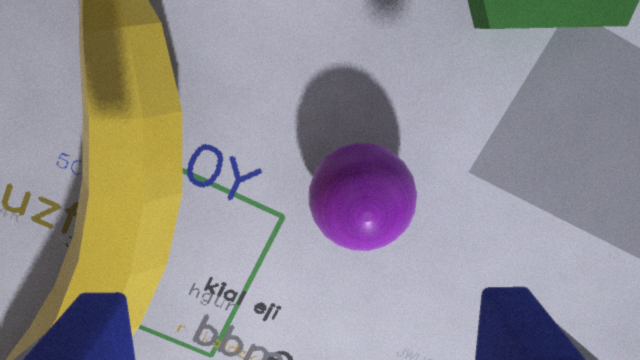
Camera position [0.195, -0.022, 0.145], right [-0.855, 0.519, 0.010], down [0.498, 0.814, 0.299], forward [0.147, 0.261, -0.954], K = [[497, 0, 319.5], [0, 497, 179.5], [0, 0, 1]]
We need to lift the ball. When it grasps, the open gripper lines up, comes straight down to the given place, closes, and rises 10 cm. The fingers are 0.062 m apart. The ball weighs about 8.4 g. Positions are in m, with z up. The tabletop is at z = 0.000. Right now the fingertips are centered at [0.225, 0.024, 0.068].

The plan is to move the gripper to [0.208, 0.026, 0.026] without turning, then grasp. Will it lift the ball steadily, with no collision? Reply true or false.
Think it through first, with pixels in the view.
Open fingertips: [246, 219] and [487, 216]
Their height above the table: 0.026 m
Way in: clear.
The fingers overlap it by 0.003 m from their tips.
They meet a corner or a slope.
That's too steep for friction to hold.
Answer: false
